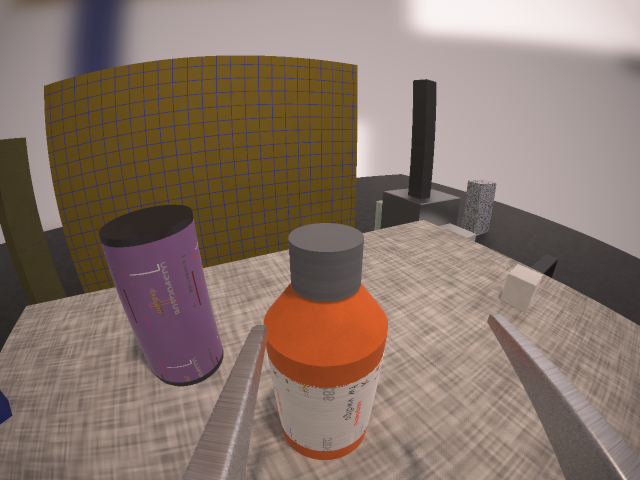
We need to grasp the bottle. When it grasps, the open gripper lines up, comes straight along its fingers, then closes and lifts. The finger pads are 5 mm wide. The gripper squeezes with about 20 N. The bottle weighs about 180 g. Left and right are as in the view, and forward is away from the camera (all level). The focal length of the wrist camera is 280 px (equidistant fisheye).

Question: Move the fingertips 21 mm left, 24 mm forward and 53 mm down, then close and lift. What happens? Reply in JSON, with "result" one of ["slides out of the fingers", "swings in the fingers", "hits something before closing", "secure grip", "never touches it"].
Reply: {"result": "secure grip"}

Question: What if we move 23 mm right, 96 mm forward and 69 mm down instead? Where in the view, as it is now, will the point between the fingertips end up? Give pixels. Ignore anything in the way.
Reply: [381, 312]

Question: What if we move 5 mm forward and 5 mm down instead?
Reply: [383, 329]

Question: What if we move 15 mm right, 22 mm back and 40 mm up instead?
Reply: [501, 239]

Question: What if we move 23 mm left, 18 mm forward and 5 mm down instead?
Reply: [317, 307]
